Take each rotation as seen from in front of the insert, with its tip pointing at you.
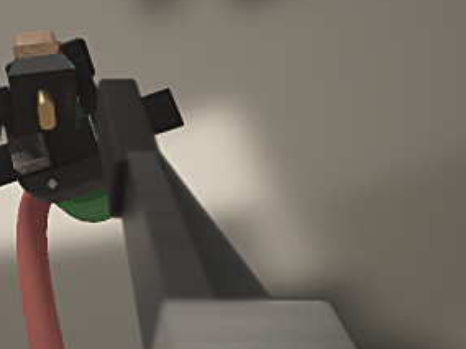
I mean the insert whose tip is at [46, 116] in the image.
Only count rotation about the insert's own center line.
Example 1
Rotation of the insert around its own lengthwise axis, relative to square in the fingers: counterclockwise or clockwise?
clockwise

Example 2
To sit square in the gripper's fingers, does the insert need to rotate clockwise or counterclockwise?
counterclockwise
